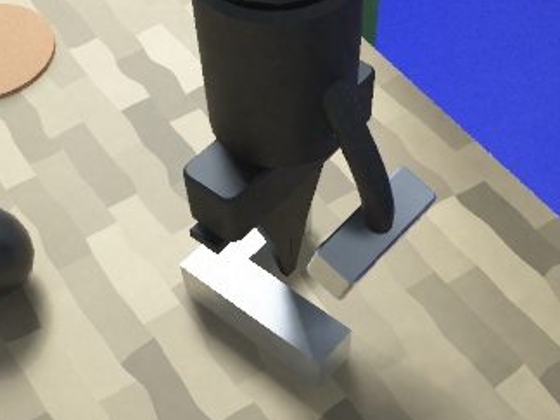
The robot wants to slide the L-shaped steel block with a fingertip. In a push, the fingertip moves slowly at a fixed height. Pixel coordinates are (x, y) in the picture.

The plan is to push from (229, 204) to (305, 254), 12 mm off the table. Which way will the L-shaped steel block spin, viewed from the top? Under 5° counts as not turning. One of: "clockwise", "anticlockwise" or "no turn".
clockwise
